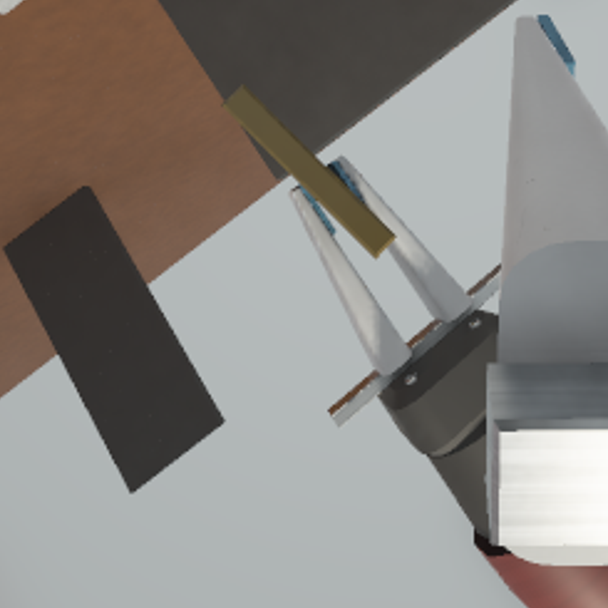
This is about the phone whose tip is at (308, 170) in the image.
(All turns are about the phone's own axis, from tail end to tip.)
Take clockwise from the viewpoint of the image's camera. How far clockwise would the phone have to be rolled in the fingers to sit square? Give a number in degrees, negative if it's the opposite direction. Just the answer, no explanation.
+11
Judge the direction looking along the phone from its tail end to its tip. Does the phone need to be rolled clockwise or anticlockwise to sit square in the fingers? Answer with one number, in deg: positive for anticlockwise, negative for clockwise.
+11
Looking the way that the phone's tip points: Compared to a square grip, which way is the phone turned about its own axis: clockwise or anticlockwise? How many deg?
Clockwise, 11 deg
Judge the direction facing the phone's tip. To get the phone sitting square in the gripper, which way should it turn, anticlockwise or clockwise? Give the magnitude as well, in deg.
Clockwise, 11 deg
